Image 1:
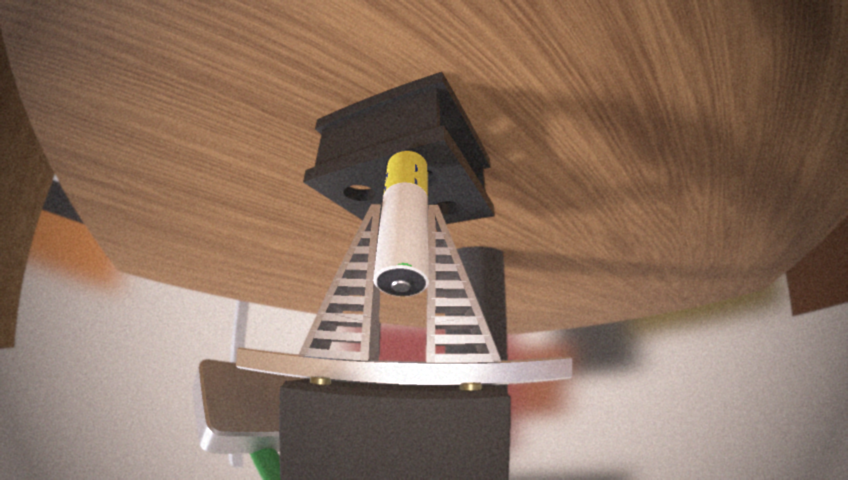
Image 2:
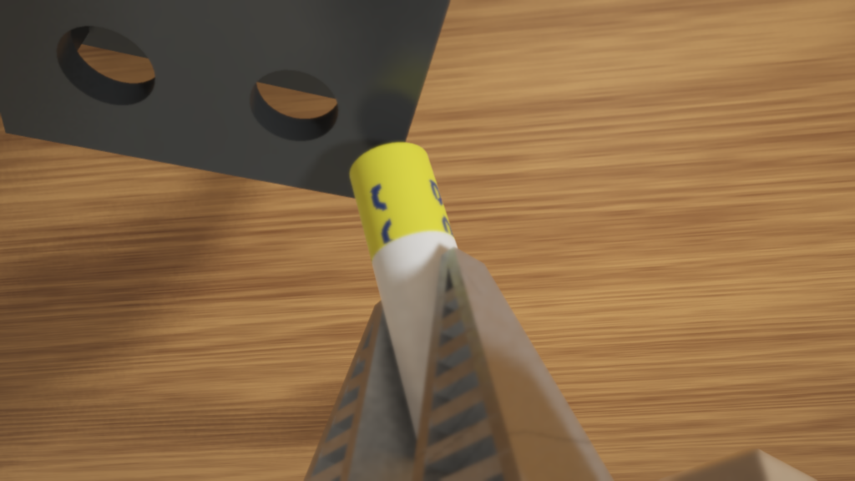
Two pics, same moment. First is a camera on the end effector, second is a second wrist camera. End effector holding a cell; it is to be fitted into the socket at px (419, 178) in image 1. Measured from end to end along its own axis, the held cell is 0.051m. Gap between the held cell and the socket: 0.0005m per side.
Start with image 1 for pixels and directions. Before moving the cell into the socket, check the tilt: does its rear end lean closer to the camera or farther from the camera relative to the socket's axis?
Closer
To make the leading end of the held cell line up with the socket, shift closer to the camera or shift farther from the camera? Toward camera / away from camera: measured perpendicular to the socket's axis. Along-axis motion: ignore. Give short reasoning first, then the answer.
Image 1: tip at (407, 166), socket at (419, 178)
Image 2: tip at (388, 165), socket at (294, 107)
Let g be the gap along the axis, d the offset away from image 1's camera, and s the offset to the right in image 1
s ≈ -5.0 mm
In image 1 it looks -4.2 mm out along the axis: 0.86 g + 0.51 d + 0.01 s = -4.2
In image 2 it looks 18.1 mm across the axis (right is positive): -0.91 d - 0.43 s = 18.1
Solving: g = 5.6 mm, d = -17.5 mm
So: Farther
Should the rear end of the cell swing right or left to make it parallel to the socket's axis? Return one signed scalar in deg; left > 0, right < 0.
0
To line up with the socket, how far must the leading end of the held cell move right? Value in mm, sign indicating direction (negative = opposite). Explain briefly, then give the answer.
Tip at (407, 166), socket at (419, 178)
Gap along the axis ≈ 5.7 mm
Pushed straight in, it lands at (408, 154)
Its miss has a component of 12.6 px left
Scale that way ≈ 2.54 px/mm
Offset = 12.6 / 2.54 = 5.0 mm
So: 5.0
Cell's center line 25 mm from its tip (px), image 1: (404, 215)
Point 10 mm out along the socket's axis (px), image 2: (286, 144)
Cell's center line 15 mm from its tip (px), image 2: (409, 238)
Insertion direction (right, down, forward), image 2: [0.00, -0.75, 0.66]
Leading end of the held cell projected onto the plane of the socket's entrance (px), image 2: (389, 144)
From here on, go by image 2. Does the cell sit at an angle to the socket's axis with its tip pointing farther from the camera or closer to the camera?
Closer
